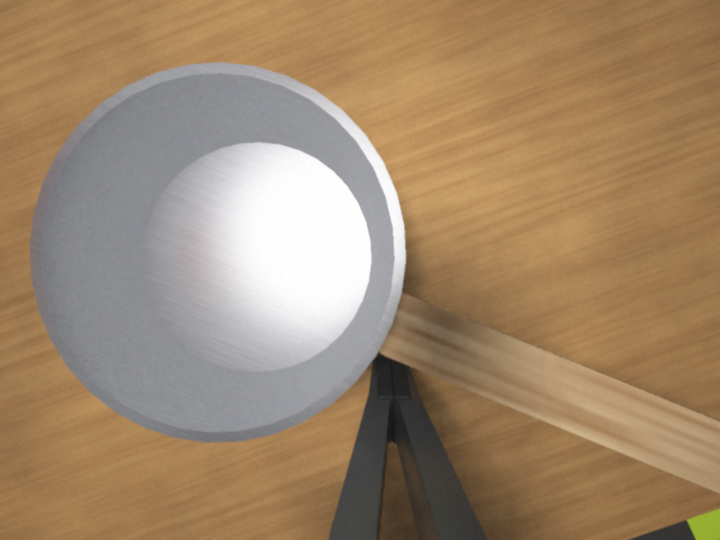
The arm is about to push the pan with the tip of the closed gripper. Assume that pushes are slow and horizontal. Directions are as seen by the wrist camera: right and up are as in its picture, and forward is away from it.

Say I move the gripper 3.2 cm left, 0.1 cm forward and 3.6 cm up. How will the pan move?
It slides along with almost no turn.

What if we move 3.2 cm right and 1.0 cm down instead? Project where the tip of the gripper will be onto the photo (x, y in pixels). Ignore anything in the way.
[462, 400]

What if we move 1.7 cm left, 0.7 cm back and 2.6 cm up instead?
[350, 322]
